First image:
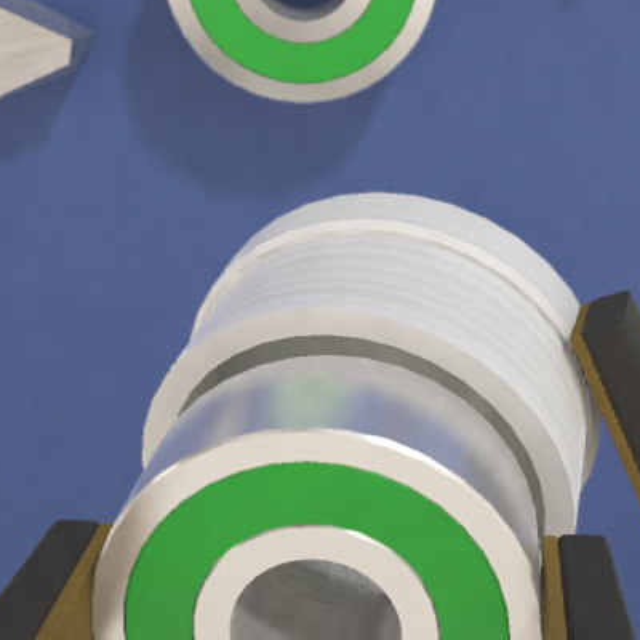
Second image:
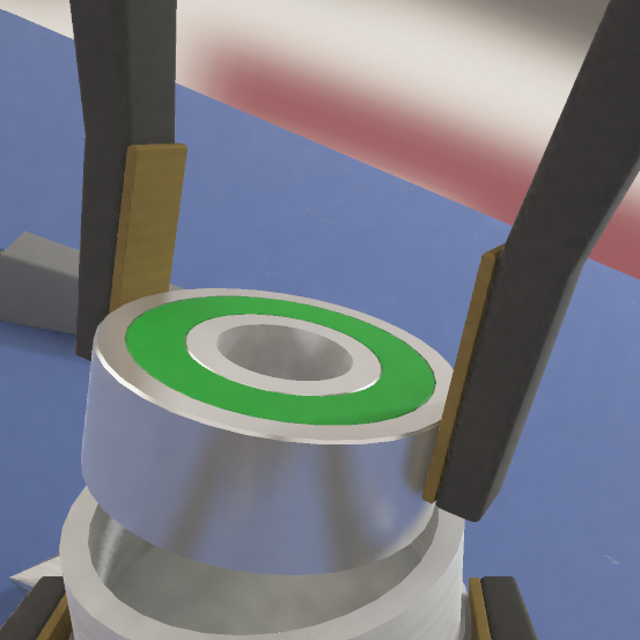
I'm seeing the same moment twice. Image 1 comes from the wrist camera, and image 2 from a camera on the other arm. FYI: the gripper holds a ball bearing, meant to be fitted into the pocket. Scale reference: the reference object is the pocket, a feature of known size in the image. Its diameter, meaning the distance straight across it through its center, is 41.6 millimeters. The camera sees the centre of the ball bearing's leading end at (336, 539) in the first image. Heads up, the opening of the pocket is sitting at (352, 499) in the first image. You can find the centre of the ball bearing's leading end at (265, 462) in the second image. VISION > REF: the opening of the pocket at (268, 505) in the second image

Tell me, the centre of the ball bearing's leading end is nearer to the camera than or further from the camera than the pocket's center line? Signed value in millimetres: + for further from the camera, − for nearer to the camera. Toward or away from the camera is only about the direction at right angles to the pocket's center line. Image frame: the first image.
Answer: 0.0

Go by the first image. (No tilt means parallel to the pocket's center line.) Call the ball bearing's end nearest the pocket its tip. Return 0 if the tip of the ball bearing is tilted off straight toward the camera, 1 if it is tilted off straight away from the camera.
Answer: 1

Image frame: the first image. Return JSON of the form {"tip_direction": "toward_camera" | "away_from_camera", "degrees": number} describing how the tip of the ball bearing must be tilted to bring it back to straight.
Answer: {"tip_direction": "toward_camera", "degrees": 11.5}
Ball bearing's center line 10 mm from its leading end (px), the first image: (322, 601)
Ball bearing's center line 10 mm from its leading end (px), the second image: (278, 387)
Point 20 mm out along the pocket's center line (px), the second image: (258, 358)
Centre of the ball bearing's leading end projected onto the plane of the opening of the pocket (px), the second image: (267, 505)
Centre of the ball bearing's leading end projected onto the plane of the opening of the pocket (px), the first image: (351, 499)

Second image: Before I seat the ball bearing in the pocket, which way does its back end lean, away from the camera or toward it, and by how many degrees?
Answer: Away from the camera, by 2.7 degrees.

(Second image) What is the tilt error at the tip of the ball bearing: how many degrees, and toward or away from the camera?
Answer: 2.7° toward the camera
